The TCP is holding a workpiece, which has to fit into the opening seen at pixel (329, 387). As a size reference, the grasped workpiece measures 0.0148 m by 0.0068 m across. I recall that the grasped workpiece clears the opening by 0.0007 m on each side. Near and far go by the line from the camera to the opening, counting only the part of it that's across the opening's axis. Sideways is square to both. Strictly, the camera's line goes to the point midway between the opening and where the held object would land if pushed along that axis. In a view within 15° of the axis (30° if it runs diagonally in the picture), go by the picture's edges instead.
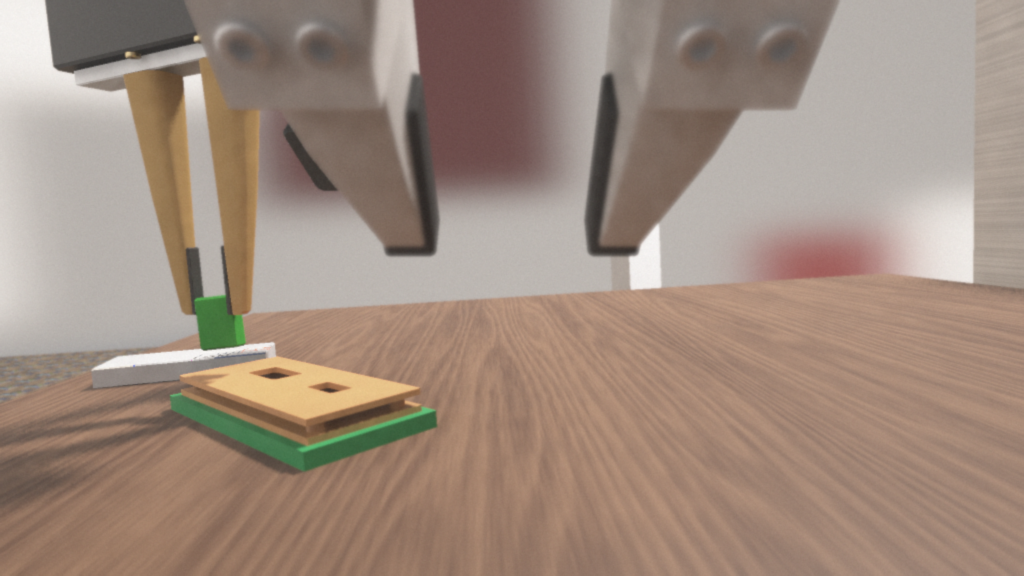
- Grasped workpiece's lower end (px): (223, 348)
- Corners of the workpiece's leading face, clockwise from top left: (202, 351), (211, 349), (244, 345), (236, 347)
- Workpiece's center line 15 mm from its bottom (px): (218, 309)
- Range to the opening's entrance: 22.3 cm
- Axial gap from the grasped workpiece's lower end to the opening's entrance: 0.98 cm
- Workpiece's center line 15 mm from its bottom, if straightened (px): (219, 309)
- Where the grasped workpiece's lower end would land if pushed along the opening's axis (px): (226, 373)
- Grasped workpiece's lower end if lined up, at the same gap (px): (326, 358)
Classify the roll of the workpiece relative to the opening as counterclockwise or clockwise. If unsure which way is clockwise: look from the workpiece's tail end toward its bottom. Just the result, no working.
Counterclockwise
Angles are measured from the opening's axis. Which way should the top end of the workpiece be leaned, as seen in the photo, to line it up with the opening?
Right
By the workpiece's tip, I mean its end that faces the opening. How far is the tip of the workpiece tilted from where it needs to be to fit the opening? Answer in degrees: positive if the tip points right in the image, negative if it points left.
+1.8°
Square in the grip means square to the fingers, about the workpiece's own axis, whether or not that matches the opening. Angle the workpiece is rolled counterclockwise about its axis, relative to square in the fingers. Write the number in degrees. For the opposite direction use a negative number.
16.9
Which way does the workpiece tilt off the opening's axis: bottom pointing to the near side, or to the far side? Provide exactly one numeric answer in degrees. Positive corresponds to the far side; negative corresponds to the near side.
-4.9
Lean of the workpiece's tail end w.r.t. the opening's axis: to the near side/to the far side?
Far side
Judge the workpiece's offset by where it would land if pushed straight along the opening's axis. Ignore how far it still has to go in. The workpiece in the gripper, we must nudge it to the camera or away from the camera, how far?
To the camera, 48.3 mm.
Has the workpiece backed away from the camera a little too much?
Yes
